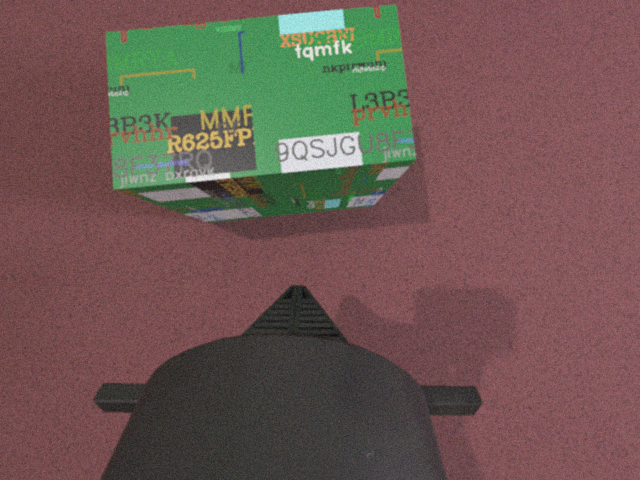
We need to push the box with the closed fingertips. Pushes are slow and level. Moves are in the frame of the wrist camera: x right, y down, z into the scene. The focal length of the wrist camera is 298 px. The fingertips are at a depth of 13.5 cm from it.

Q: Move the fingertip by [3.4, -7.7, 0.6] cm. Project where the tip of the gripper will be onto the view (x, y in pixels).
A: [370, 124]

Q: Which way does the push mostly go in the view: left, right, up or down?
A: up

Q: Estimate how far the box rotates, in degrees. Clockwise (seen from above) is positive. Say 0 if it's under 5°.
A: -22
